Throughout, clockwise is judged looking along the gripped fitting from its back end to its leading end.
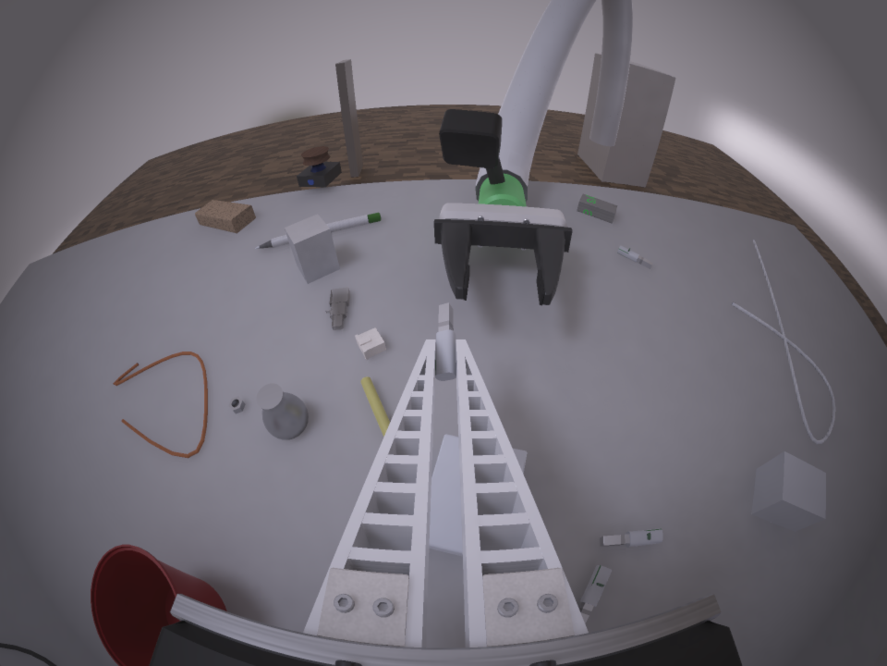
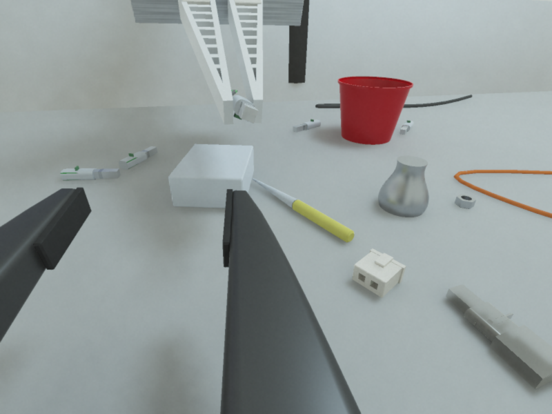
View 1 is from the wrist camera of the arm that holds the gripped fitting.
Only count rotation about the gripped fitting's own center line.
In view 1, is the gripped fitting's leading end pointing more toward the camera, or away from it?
away
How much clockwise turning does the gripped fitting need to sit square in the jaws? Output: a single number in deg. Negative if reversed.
23
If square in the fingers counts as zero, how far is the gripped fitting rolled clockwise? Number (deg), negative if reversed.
-23
